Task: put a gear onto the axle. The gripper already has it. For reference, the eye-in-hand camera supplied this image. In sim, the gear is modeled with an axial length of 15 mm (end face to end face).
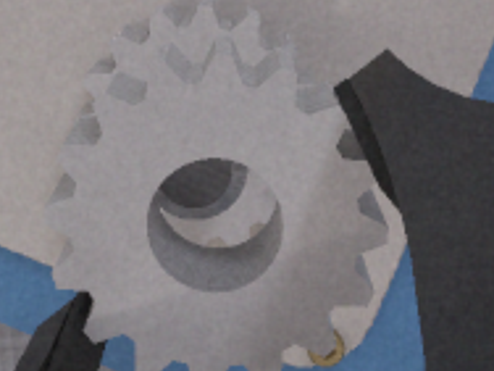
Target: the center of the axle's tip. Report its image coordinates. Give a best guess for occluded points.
x=193, y=170
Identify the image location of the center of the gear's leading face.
x=217, y=187
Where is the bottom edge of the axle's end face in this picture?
x=193, y=208
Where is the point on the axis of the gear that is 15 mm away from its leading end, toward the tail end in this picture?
x=214, y=225
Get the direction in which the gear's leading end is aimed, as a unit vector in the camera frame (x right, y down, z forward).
[0.04, -0.07, 1.00]
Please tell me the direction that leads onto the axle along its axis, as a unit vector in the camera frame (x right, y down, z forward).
[0.04, -0.05, 1.00]
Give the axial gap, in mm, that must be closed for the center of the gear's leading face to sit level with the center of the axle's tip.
Unclear from nearly end-on: probably 0 to 9 mm. A look from the side would help.
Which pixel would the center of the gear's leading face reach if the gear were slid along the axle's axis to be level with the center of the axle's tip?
x=217, y=176
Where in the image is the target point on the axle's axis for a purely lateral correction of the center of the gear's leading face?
x=191, y=181
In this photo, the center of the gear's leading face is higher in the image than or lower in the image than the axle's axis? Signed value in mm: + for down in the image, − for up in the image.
1
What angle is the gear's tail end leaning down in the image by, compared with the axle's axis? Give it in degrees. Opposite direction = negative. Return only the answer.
1.0
